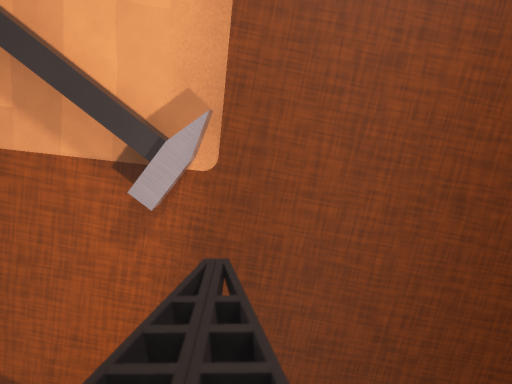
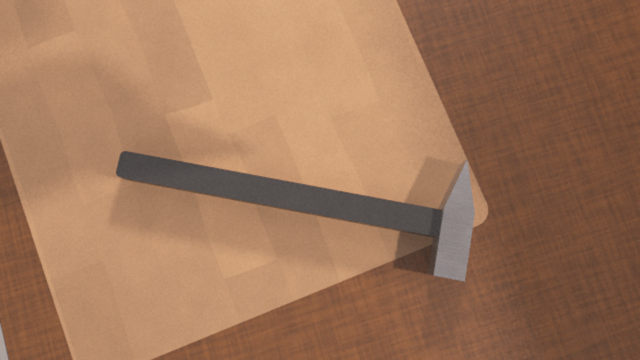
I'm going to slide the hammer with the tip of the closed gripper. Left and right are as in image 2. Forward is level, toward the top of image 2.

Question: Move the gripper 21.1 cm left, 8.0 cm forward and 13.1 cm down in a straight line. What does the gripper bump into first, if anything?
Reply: Nothing
